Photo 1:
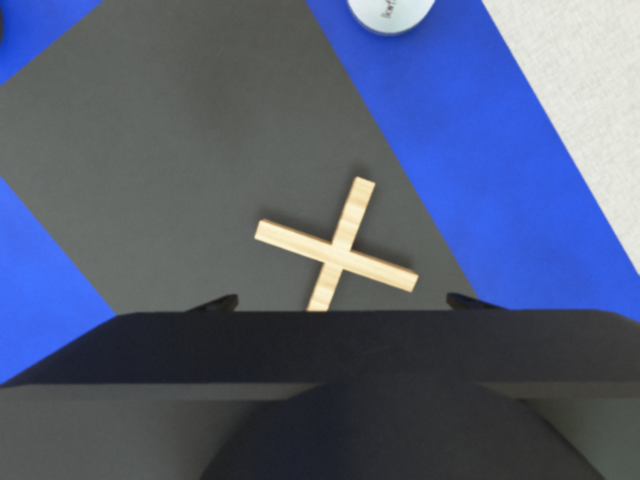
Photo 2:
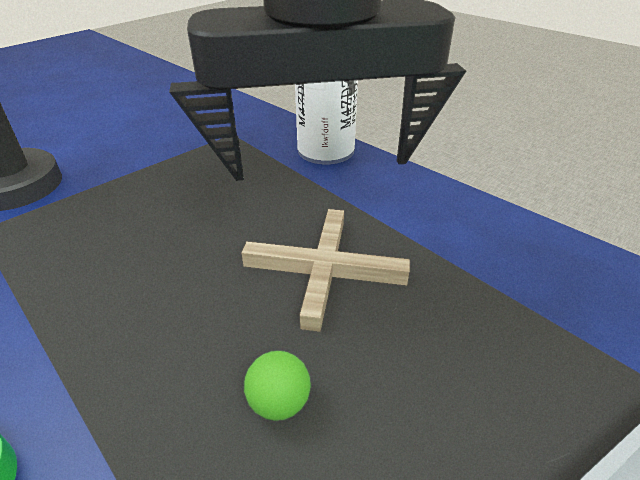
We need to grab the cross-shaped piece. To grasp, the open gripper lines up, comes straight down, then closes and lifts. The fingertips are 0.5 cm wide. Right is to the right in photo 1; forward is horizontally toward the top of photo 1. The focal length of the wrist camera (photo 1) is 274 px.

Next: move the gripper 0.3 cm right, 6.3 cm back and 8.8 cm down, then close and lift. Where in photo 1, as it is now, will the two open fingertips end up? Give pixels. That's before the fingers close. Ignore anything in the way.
(275, 327) and (398, 326)

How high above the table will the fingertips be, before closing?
0.7 cm

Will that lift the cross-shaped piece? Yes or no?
No

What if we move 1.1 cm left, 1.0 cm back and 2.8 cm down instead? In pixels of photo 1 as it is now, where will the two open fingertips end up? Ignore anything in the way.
(234, 296) and (406, 294)

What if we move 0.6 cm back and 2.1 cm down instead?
(249, 294) and (429, 293)
